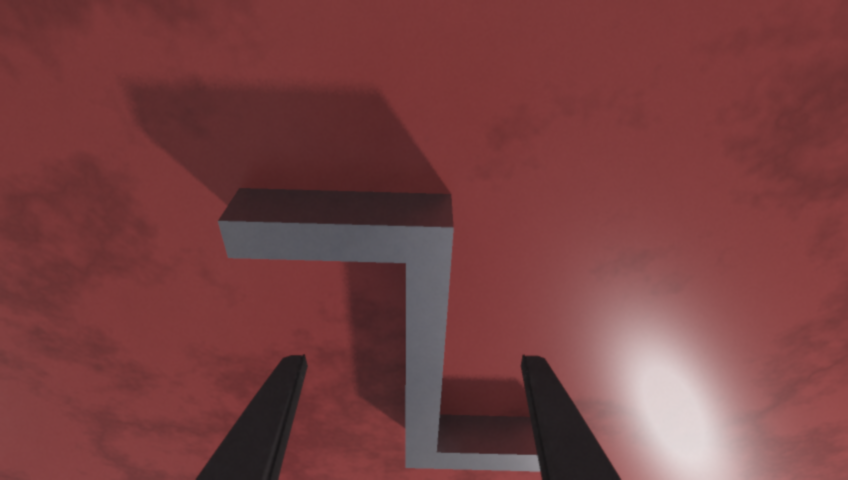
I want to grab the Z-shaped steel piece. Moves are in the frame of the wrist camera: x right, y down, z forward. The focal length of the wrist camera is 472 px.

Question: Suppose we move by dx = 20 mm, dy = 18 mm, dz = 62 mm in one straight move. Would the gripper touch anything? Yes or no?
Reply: No

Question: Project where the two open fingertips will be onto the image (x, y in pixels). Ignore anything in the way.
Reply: (394, 366) and (539, 366)

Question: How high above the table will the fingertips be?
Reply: 22 mm

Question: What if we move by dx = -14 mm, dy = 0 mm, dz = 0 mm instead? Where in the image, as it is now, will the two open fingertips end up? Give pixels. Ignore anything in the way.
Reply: (254, 359) and (468, 360)

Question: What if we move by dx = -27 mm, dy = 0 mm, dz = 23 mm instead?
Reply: (240, 341) and (422, 341)
